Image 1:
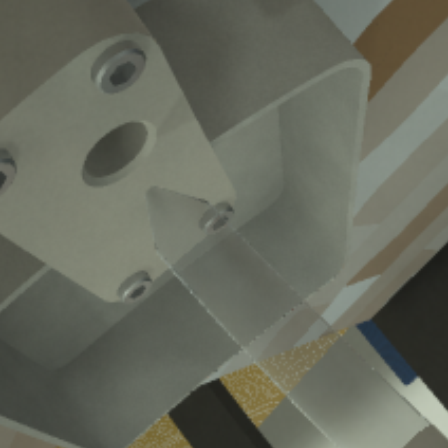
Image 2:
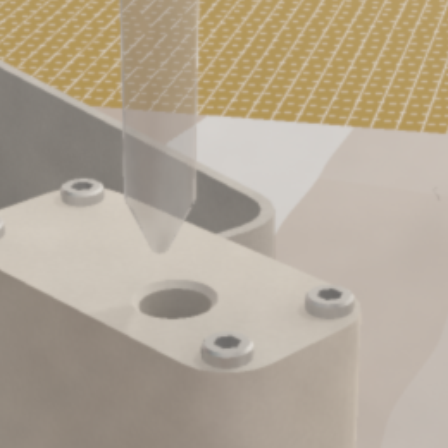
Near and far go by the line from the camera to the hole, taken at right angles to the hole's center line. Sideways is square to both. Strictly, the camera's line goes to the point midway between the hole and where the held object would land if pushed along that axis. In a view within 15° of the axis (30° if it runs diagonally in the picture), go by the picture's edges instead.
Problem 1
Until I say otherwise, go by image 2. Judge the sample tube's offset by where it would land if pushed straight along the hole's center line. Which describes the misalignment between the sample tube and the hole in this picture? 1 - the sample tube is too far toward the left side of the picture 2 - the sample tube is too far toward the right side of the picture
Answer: 1
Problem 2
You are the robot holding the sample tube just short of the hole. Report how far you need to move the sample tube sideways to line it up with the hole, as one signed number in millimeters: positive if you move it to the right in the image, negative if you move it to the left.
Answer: +2 mm
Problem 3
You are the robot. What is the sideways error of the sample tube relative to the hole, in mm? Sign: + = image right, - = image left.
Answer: -2 mm
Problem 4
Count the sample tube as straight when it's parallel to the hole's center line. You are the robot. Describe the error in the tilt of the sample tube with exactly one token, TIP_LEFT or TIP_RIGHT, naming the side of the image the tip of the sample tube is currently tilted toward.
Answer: TIP_LEFT
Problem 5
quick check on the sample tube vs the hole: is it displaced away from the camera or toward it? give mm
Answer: away from the camera, 1 mm
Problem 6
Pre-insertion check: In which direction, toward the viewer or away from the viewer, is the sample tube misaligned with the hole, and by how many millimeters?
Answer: Away from the viewer, 1 mm
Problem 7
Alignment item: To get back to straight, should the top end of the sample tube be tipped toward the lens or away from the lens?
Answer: The top end should be tipped 11° away from the lens.
